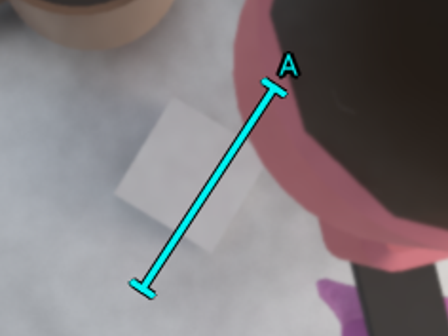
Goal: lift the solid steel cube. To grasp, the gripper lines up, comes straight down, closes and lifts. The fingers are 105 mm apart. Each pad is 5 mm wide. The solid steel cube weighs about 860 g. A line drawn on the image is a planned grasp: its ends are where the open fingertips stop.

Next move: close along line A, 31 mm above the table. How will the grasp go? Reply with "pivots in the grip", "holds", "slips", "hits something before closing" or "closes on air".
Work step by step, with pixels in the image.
Open fingertips: [142, 288] and [274, 87]
Way in: clear.
The fingers overlap it by 17 mm from their tips.
Width at the pads: 47 mm
Once gripped, the pads press on it head-on.
Weight: about 860 g
Center of mass: [190, 176], 9 mm horizontally from the middle of where it's gripped
The pads can hold that.
Answer: holds
